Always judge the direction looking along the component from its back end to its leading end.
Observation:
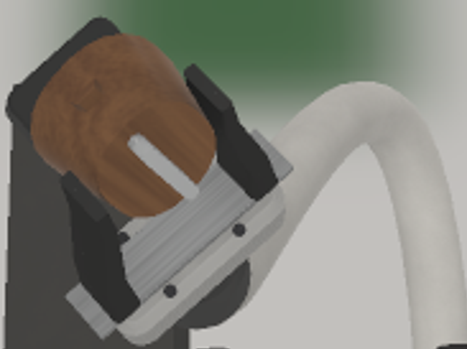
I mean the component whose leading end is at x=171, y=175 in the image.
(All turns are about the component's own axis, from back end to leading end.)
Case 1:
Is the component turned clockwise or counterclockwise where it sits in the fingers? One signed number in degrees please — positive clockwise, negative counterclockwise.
10.1
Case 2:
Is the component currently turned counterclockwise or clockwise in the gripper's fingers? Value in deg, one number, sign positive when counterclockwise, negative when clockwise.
-10.1
